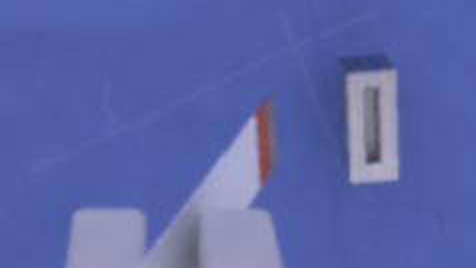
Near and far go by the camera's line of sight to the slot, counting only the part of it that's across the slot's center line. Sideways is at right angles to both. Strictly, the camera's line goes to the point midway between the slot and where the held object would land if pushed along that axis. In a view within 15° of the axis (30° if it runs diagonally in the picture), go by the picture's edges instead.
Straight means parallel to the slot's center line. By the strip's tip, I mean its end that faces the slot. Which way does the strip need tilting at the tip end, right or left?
Left
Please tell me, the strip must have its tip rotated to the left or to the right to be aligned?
To the left.
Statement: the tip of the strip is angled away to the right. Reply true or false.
true
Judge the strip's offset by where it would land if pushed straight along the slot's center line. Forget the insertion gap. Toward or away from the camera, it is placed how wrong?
Too much toward the camera
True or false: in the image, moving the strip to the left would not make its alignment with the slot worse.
False
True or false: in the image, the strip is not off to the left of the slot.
False
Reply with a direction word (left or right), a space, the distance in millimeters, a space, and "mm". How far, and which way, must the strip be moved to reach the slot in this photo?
right 11.6 mm
